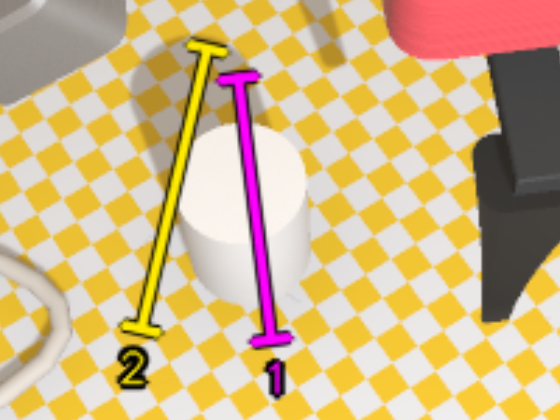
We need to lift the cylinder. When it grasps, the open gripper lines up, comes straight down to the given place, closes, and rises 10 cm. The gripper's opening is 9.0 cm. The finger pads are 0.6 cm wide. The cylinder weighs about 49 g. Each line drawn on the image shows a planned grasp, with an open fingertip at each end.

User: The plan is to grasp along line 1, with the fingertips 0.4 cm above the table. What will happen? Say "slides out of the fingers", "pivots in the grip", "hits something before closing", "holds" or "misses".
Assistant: holds
